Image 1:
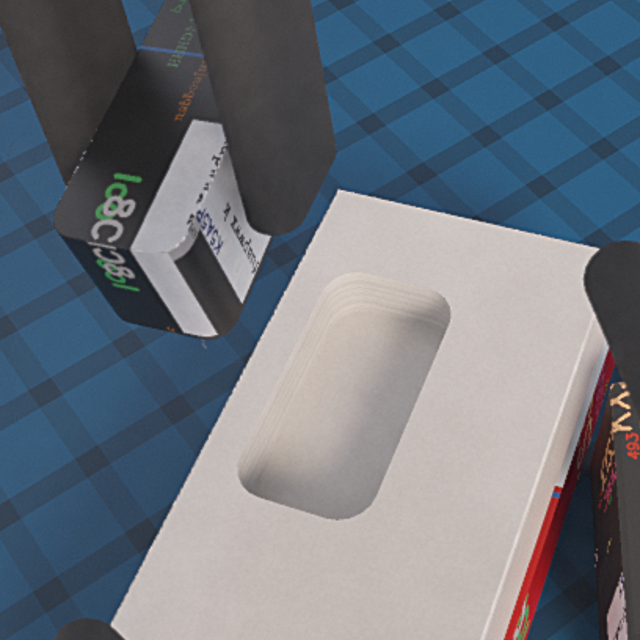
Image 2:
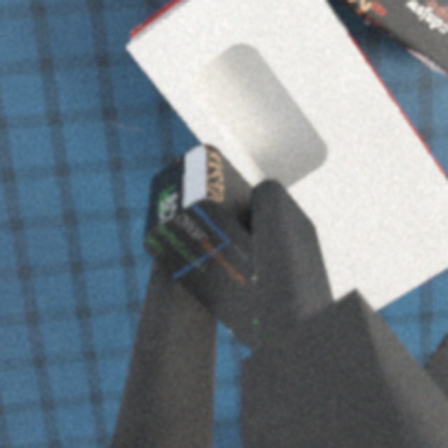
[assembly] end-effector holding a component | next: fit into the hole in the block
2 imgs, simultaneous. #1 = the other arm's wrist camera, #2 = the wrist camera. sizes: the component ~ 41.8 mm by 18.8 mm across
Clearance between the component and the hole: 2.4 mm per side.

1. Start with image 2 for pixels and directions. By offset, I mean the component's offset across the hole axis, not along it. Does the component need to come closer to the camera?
Yes.
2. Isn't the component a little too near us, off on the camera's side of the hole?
No
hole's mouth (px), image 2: [260, 120]
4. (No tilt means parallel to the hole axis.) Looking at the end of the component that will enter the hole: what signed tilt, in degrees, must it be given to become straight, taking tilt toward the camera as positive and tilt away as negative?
-9°
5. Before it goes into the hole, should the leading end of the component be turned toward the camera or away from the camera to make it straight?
away
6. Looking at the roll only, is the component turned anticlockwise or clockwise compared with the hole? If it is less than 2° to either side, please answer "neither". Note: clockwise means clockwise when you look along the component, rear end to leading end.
neither
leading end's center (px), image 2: [232, 219]
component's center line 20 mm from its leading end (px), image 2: [236, 276]
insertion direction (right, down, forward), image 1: [0.10, 0.65, 0.75]
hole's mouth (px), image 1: [347, 387]
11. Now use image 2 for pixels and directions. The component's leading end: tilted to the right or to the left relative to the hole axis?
left
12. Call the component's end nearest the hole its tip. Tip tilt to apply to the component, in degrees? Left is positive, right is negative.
-2°
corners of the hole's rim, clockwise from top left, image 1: [335, 265], [461, 296], [362, 529], [224, 487]
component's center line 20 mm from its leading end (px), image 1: [179, 118]
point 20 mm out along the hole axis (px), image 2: [263, 143]
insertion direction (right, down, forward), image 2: [0.00, -0.30, 0.95]
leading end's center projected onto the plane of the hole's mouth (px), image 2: [232, 150]
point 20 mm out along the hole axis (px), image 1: [333, 315]
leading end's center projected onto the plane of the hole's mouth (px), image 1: [273, 382]
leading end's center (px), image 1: [223, 204]
